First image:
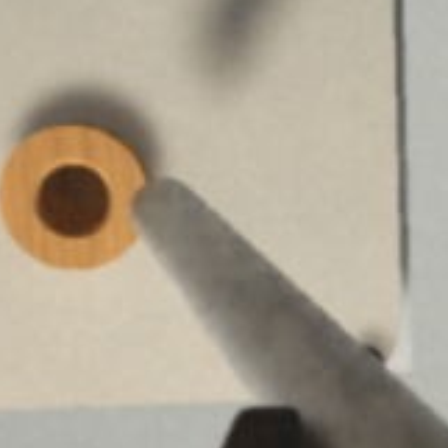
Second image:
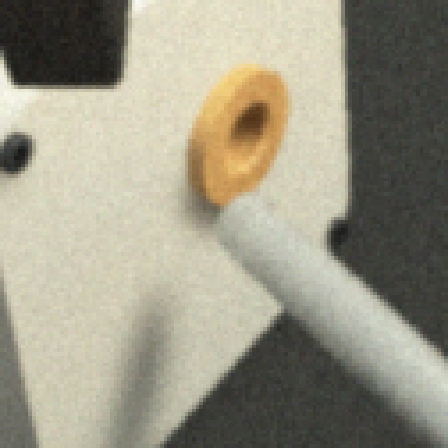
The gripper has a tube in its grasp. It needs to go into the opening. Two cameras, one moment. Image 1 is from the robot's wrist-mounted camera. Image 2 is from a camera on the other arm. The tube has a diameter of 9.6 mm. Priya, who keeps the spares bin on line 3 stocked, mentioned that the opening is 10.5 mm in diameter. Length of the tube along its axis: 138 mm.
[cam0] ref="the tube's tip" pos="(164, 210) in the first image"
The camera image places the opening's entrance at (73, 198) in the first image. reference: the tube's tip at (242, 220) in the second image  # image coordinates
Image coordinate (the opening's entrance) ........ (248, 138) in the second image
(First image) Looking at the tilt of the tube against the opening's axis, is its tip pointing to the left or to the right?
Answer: Left
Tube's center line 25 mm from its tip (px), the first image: (195, 246)
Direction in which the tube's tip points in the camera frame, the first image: [-0.40, -0.15, 0.91]
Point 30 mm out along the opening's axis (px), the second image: (415, 208)
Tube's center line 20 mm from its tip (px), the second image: (326, 299)
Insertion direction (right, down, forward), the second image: [-0.85, -0.29, 0.45]
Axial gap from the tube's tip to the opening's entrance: 10.0 mm
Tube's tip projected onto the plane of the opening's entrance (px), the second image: (187, 195)
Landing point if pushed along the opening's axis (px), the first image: (177, 197)

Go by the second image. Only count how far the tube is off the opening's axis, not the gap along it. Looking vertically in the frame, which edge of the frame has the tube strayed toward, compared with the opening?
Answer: The bottom edge

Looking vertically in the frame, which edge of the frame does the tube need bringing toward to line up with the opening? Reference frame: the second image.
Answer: The top edge
